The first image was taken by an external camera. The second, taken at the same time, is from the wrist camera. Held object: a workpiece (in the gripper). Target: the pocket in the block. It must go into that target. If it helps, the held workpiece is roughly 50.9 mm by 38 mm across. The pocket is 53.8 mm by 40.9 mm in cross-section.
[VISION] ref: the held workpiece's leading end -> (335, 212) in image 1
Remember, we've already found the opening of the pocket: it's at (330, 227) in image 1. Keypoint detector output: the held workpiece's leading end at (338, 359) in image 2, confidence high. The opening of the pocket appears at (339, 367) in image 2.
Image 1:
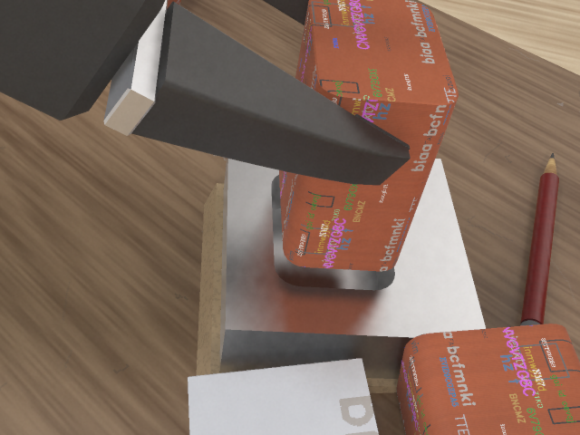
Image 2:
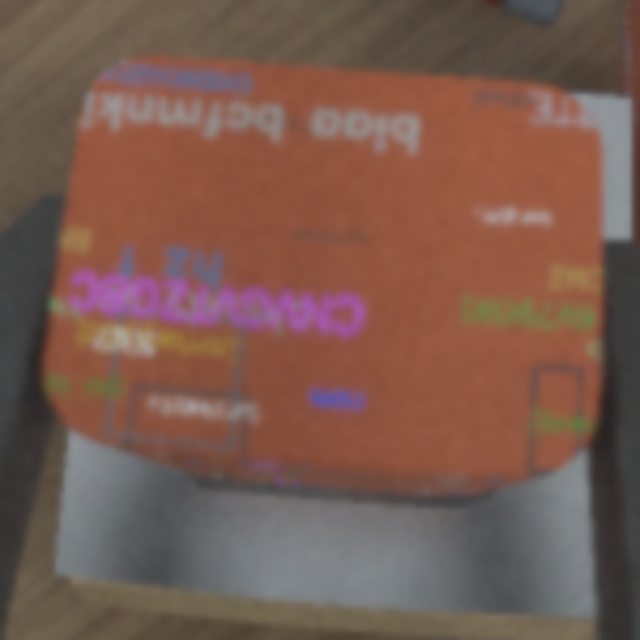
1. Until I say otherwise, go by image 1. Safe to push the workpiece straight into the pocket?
Yes. It's lined up and straight, so push it straight in.
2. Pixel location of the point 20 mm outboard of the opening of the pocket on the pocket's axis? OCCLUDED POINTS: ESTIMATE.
(341, 186)
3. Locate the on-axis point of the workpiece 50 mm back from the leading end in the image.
(366, 96)
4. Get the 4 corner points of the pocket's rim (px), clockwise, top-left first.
(270, 170), (378, 177), (398, 291), (275, 285)
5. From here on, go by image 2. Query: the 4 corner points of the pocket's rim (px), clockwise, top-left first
(179, 224), (519, 250), (507, 511), (151, 483)
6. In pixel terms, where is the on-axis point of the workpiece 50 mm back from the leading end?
(332, 296)
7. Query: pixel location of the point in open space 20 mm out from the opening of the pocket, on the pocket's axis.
(338, 349)
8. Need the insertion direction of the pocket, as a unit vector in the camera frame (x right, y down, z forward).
[-0.03, 0.35, 0.94]
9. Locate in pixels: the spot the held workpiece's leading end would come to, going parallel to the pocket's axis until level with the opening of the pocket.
(338, 365)
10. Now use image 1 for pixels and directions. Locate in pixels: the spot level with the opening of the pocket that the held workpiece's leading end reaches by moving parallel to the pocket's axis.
(331, 227)
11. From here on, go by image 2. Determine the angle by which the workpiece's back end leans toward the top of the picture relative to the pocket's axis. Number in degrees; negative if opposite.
0.0
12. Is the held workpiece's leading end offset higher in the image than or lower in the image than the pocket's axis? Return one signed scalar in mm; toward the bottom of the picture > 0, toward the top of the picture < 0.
-0.4
